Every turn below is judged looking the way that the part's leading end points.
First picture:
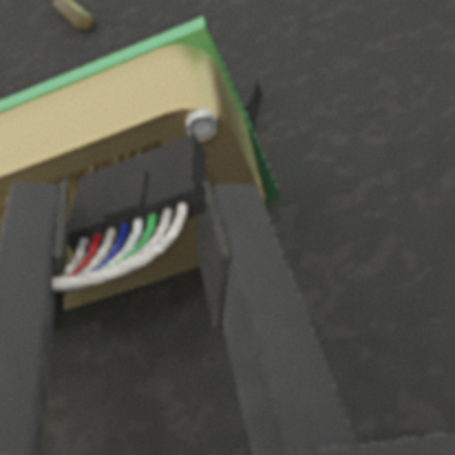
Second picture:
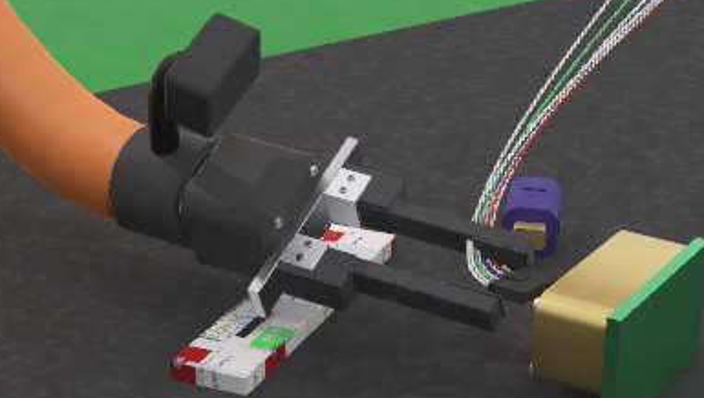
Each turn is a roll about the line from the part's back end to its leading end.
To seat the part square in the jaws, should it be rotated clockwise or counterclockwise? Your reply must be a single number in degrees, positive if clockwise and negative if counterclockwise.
32
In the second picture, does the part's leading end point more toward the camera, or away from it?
toward
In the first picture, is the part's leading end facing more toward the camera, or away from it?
away
